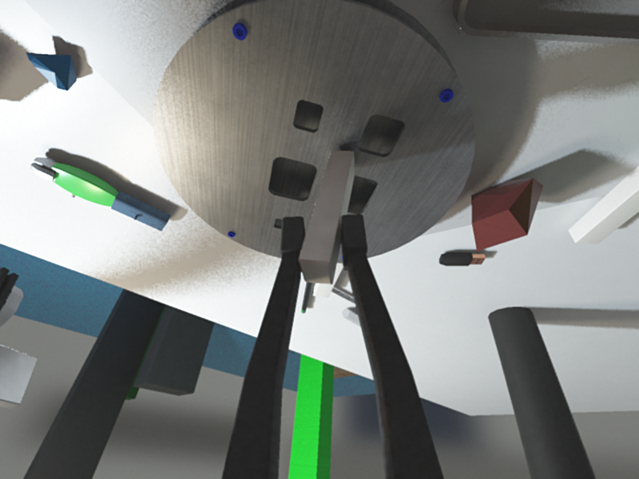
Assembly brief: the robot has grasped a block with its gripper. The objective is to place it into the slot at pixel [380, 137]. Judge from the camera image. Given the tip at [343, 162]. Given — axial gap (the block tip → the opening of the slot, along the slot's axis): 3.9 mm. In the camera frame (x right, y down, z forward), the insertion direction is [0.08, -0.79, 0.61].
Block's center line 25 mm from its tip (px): [336, 190]
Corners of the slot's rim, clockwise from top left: [371, 112], [407, 122], [387, 158], [355, 150]
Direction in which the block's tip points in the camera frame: [0.21, -0.76, 0.62]
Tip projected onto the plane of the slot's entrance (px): [343, 158]

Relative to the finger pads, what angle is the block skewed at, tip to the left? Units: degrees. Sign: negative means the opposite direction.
-12

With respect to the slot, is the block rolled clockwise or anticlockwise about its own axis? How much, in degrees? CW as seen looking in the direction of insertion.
Anticlockwise, 22°

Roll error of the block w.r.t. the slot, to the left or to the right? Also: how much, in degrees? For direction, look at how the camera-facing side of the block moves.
Left, 22°

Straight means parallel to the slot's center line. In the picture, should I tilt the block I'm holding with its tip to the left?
Yes

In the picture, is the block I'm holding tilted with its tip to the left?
No

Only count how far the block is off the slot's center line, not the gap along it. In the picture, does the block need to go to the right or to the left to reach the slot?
It needs to go to the right.

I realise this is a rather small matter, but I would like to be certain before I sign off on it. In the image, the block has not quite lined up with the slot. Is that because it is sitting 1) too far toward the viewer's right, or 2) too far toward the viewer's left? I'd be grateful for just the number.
2

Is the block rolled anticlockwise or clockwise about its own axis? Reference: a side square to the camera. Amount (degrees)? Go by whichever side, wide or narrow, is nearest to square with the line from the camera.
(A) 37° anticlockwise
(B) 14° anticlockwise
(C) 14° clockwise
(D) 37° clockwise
B

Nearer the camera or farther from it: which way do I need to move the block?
Nearer the camera.

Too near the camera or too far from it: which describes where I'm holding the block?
Too far from it.

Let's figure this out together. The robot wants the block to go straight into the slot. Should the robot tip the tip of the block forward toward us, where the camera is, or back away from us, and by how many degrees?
Forward toward us, 3 degrees.

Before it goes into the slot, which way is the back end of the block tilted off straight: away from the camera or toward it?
The back end is tilted 3° toward the camera.

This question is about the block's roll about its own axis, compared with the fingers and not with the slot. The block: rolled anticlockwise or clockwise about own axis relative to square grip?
Anticlockwise
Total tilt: 8°
